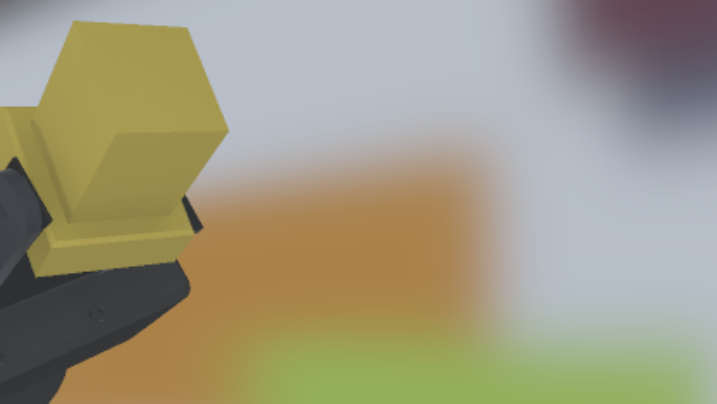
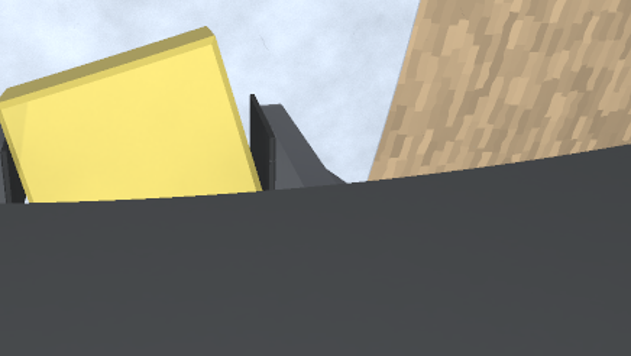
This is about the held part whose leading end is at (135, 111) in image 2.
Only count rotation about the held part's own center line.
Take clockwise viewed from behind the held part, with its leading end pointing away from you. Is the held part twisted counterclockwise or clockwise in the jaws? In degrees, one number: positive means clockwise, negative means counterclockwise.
-15

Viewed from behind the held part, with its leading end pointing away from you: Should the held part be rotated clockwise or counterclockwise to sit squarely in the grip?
Clockwise

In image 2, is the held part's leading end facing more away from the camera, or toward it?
Away

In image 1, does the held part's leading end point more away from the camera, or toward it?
Toward

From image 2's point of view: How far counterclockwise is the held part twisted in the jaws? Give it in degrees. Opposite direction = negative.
15
